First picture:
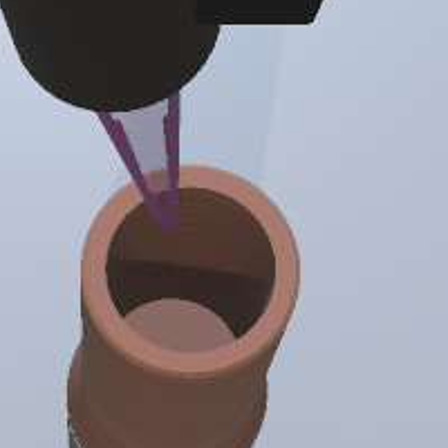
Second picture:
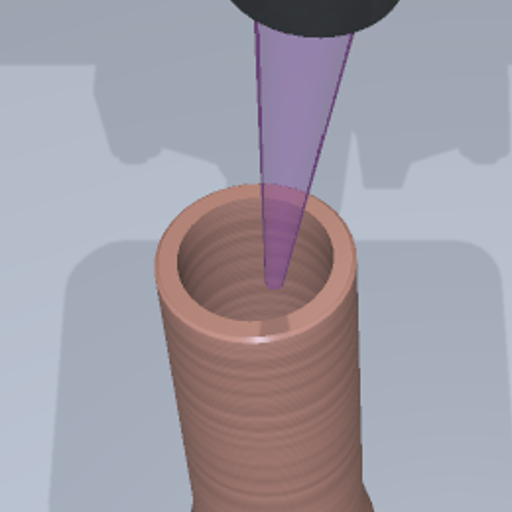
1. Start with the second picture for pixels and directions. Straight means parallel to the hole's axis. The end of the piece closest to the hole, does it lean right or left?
It leans left.
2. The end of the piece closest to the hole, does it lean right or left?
It leans left.
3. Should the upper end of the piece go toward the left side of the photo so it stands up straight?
Yes
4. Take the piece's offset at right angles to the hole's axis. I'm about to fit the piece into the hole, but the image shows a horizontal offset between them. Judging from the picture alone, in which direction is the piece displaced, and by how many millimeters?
Right, 1 mm.
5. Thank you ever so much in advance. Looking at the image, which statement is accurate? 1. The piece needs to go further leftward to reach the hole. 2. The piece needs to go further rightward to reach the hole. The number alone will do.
1
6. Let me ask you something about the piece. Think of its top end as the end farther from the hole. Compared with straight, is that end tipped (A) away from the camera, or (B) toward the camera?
B
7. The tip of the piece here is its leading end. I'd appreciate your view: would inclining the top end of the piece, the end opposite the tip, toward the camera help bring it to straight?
No
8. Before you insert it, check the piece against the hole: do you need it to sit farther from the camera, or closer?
Farther
